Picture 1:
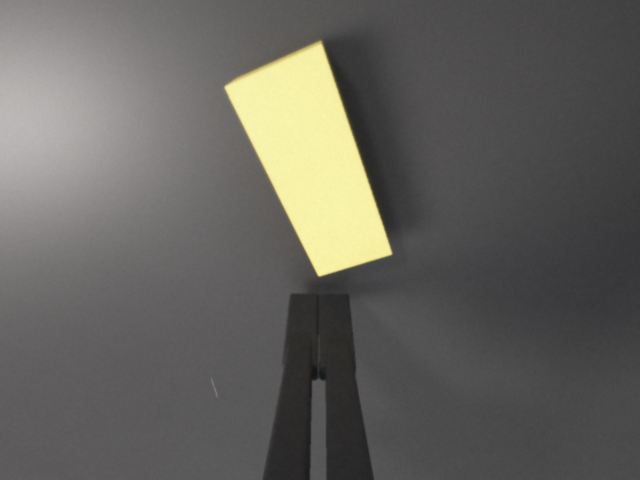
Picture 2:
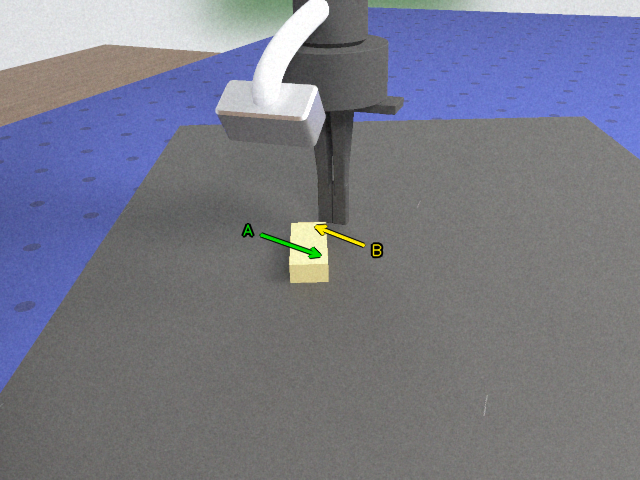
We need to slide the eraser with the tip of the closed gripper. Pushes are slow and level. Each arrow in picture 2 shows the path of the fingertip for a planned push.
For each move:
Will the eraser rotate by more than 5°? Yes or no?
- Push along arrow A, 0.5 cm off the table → Yes
